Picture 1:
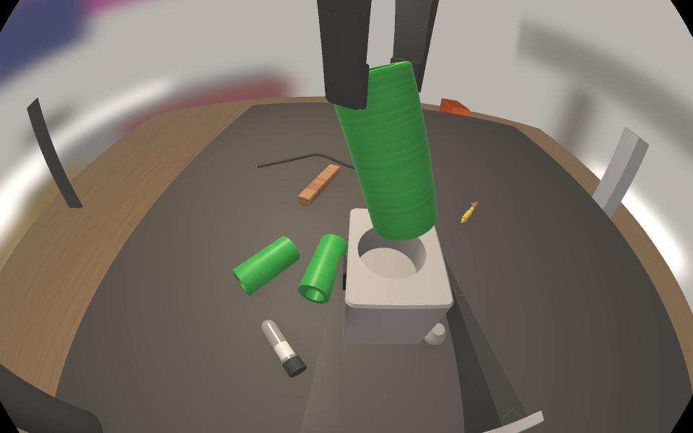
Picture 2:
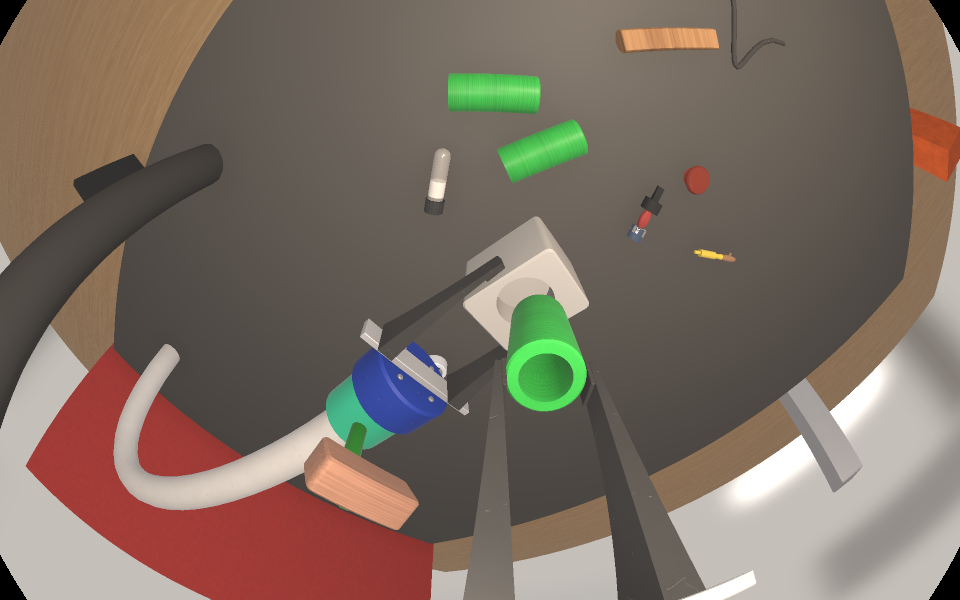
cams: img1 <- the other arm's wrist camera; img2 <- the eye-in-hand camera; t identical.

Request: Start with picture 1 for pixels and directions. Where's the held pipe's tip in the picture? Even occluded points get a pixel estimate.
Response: [404, 217]

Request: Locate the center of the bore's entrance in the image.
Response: [392, 249]

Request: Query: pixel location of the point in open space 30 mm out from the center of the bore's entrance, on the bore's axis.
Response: [402, 211]

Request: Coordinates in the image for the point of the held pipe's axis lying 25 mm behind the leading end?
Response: [396, 177]

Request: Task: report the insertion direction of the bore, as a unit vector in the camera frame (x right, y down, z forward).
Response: [-0.03, 0.73, 0.68]

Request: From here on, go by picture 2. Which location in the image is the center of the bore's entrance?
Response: [525, 302]

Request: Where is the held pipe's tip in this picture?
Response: [538, 321]

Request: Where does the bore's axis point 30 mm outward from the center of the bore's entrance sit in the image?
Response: [530, 330]

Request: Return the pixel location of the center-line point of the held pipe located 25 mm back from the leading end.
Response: [540, 335]

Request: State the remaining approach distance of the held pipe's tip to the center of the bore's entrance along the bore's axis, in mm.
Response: 21 mm

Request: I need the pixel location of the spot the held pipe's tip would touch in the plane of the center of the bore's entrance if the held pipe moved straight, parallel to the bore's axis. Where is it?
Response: [534, 302]

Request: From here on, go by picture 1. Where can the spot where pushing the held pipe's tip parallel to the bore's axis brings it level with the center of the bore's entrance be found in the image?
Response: [397, 243]

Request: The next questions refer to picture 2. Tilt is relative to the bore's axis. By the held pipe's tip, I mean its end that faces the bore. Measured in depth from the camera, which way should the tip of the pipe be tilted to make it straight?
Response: Toward the camera

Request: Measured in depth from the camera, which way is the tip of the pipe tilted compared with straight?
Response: Away from the camera

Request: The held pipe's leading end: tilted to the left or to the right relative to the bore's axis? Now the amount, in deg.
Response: 1.9° right

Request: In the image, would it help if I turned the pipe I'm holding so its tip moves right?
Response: No

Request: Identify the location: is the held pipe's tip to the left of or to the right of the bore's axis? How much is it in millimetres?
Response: 6 mm right

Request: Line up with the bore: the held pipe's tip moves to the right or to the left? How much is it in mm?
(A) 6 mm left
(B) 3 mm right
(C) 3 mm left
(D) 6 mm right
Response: A
